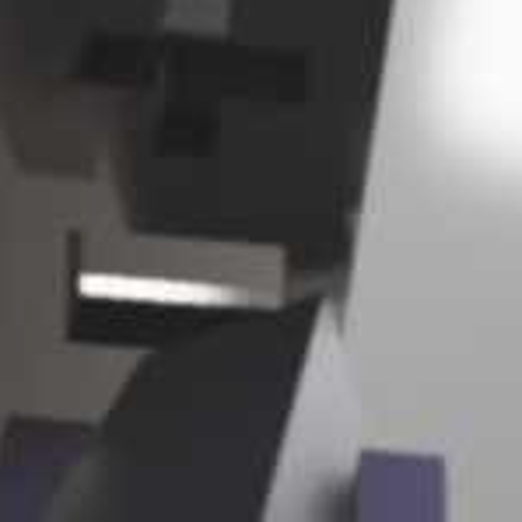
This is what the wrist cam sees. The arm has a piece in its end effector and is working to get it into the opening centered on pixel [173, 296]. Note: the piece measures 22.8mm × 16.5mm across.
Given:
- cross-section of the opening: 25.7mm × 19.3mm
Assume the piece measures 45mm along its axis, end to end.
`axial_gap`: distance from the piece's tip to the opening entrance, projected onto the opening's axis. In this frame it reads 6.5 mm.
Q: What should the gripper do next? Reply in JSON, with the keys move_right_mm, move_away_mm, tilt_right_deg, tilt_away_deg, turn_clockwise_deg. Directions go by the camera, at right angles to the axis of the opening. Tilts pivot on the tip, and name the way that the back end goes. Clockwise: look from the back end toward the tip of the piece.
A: {"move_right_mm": -11.6, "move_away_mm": -5.5, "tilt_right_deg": 8, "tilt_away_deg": 31, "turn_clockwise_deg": 26}
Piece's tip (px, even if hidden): [255, 393]
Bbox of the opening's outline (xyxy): [65, 228, 286, 359]
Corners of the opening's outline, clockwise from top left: [66, 228], [286, 247], [272, 359], [65, 343]
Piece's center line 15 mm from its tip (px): [228, 467]
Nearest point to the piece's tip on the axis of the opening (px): [161, 349]
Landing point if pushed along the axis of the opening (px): [262, 339]
